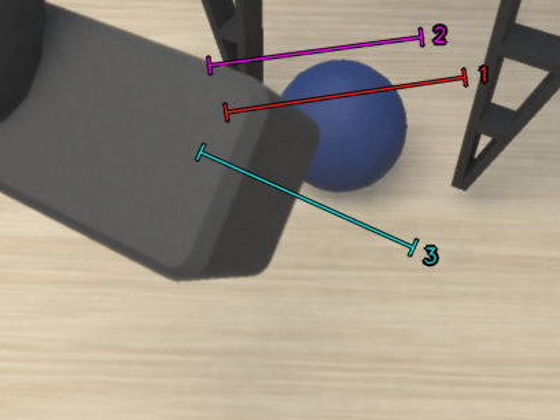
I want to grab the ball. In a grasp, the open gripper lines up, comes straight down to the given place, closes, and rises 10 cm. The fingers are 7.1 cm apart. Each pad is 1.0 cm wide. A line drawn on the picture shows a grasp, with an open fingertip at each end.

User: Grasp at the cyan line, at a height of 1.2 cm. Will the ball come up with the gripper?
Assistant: No.
